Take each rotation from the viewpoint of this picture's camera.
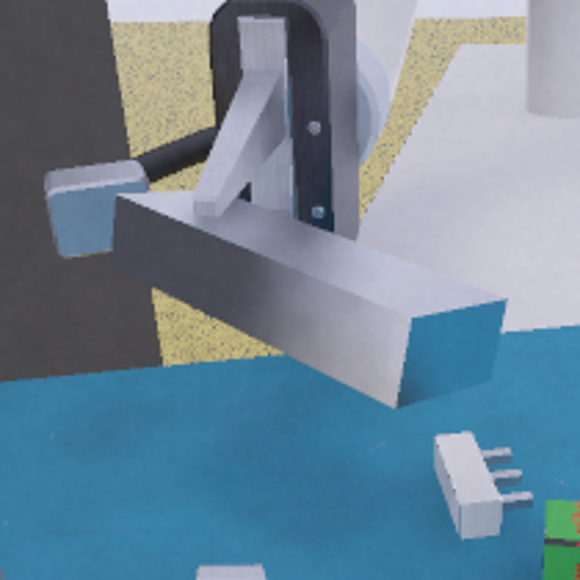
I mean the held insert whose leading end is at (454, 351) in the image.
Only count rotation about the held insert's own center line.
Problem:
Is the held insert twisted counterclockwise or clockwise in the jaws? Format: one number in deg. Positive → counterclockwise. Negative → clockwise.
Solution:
-14
